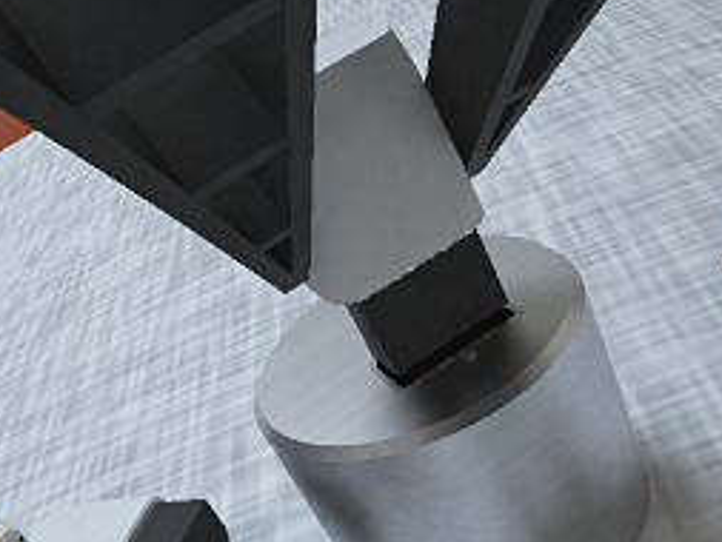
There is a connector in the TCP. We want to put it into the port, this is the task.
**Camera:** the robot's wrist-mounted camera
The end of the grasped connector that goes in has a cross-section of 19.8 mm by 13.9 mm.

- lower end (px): (432, 325)
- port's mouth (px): (436, 334)
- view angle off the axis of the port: 59°
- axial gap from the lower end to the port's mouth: 2 mm
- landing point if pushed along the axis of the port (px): (437, 334)
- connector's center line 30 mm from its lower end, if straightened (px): (346, 152)
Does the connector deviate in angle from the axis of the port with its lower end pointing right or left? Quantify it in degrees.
right, 1°
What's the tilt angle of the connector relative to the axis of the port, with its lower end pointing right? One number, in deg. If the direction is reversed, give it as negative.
1
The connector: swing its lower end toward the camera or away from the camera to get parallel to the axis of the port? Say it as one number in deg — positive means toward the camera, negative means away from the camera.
-3
